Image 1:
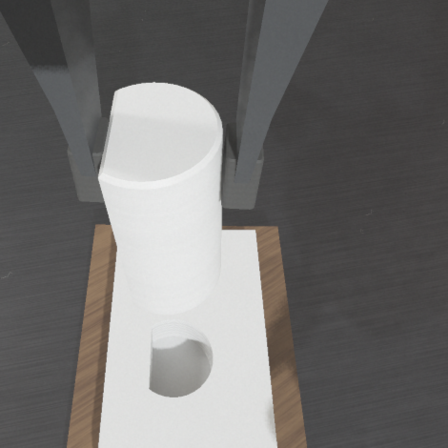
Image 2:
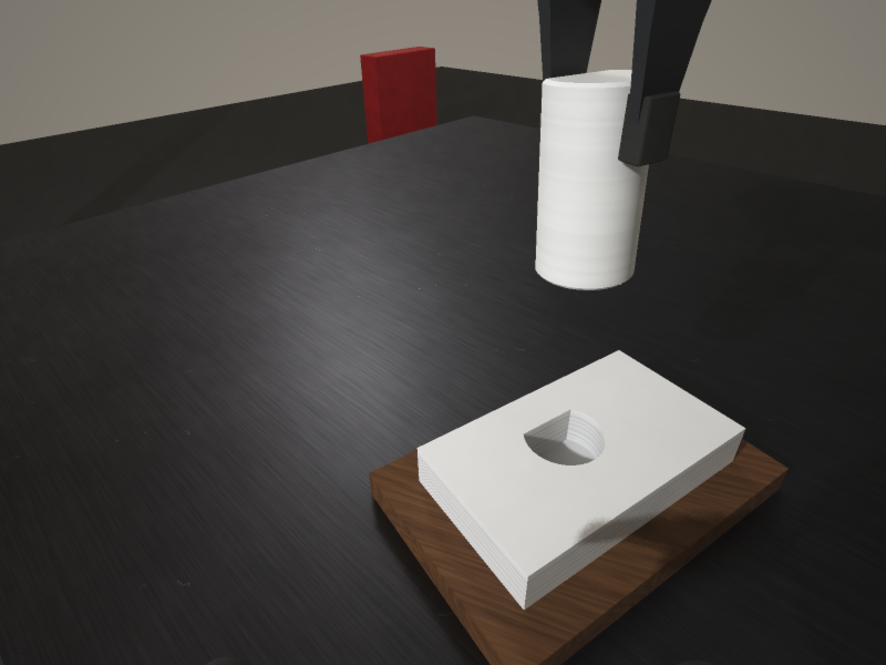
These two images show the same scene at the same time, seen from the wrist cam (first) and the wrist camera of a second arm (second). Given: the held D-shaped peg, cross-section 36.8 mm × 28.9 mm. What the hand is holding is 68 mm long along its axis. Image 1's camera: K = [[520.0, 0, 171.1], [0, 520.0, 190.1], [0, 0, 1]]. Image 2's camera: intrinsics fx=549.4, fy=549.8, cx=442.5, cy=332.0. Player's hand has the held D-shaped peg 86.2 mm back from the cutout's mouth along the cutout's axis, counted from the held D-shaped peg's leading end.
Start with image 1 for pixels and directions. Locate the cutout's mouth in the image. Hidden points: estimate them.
[173, 356]

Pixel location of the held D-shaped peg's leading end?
[168, 267]

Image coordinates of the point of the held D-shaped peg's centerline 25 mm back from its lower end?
[162, 226]

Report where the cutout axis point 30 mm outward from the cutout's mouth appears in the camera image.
[173, 331]

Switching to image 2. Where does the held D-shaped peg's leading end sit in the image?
[583, 270]

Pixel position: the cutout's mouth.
[564, 434]

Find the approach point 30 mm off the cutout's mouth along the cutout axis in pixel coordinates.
[571, 385]

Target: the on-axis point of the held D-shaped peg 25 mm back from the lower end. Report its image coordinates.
[588, 206]

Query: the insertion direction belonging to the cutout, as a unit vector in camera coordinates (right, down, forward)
[0.02, 0.83, 0.56]

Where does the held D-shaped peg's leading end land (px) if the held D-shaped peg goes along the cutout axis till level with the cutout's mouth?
[560, 433]

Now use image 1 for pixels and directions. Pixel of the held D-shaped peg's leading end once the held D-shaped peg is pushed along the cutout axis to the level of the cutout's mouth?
[169, 357]

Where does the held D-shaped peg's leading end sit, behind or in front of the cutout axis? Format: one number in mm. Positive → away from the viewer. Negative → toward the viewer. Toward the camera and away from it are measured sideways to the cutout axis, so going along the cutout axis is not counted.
-0.6

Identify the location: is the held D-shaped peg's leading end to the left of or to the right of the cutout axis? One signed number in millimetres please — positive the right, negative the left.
-1.7

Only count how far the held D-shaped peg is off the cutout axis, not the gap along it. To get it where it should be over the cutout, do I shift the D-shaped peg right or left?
right

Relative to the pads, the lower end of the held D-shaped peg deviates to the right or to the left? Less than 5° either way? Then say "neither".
neither

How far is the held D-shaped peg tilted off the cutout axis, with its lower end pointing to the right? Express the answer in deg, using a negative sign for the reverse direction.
+4

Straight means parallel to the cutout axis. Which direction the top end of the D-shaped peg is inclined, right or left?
It is inclined to the left.

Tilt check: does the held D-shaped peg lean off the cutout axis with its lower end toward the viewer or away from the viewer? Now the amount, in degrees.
0°

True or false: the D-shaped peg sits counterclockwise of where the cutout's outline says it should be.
False.

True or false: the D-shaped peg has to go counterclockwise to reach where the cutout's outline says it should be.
True.

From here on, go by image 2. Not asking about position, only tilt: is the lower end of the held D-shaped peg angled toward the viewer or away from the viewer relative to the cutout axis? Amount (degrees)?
Toward, 2°

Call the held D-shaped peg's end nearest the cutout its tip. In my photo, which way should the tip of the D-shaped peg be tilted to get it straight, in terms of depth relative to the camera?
Away from the camera
